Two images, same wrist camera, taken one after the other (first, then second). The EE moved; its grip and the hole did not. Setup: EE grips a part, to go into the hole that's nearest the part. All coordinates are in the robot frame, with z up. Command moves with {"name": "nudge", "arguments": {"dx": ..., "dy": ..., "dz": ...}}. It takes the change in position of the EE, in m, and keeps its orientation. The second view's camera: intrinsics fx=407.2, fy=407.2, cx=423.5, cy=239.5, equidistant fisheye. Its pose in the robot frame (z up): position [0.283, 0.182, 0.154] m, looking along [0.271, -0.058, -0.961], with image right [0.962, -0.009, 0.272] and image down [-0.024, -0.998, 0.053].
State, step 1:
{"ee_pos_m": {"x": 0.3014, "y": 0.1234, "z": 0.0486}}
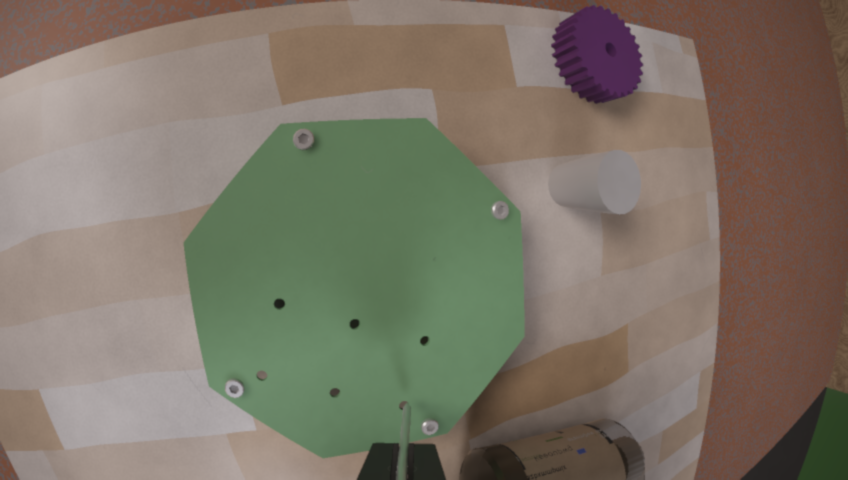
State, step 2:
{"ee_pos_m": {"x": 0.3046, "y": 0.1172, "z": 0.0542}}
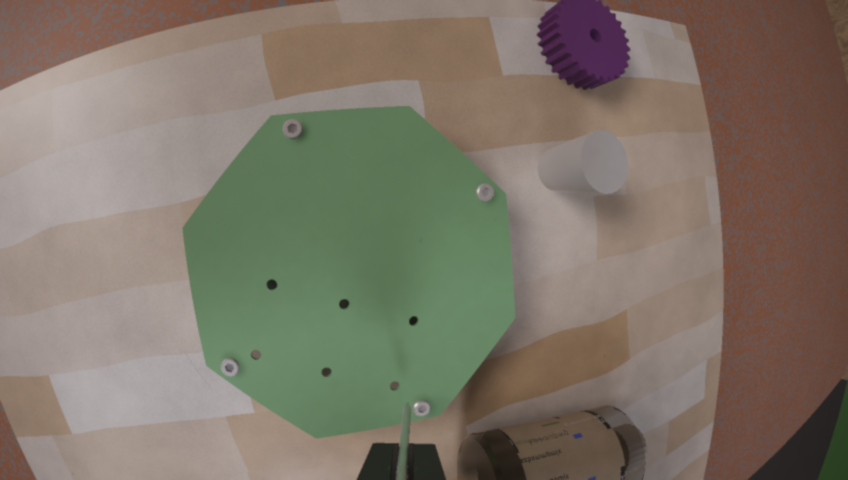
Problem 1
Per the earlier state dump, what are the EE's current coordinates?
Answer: {"x": 0.3046, "y": 0.1172, "z": 0.0542}
